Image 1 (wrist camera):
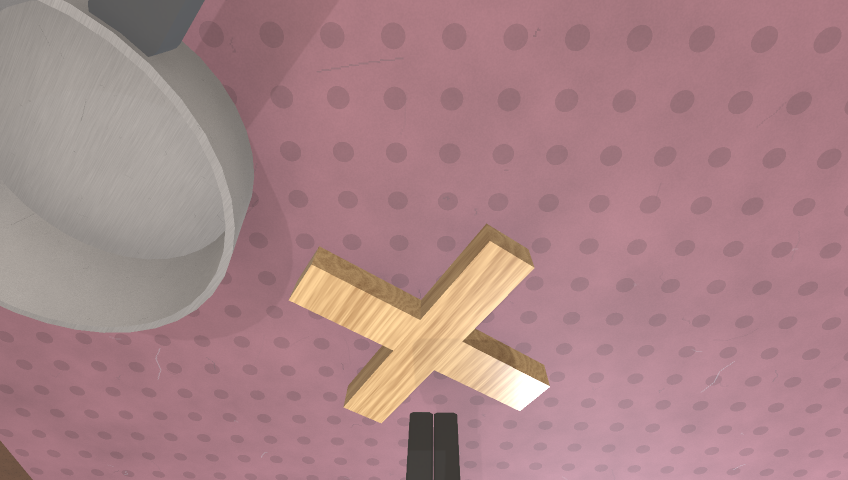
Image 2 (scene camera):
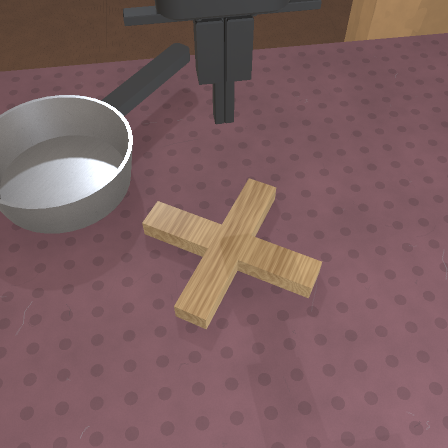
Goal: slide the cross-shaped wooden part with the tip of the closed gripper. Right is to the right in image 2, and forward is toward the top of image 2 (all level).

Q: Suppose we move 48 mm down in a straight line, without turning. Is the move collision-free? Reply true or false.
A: true
